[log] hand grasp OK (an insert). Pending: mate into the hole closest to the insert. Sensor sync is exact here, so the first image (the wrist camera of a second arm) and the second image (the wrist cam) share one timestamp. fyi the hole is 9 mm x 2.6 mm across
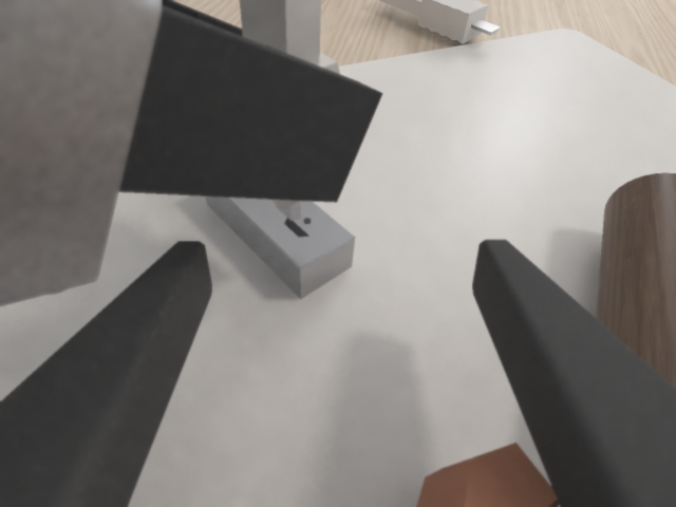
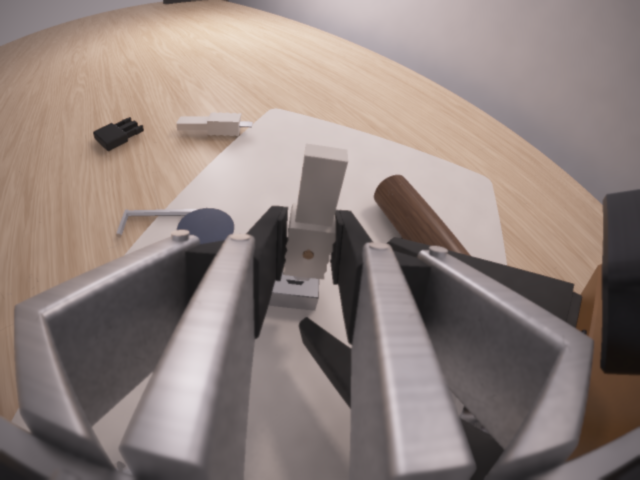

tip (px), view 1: (286, 211)
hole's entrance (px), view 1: (295, 228)
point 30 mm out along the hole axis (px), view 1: (293, 128)
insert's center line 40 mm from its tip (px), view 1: (280, 44)
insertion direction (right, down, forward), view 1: [-0.05, 0.67, 0.74]
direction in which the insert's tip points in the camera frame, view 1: [-0.05, 0.67, 0.74]
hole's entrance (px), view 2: (295, 282)
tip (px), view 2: (301, 278)
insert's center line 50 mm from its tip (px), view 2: (318, 192)
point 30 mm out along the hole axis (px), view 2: (302, 241)
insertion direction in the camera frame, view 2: [-0.15, 0.66, 0.73]
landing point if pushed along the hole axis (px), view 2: (299, 290)
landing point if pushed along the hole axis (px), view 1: (287, 240)

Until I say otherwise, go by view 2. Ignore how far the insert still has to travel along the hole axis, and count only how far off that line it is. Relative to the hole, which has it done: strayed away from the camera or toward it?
toward

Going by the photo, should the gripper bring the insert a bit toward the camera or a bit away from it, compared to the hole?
A bit away from the camera, 4.0 mm.
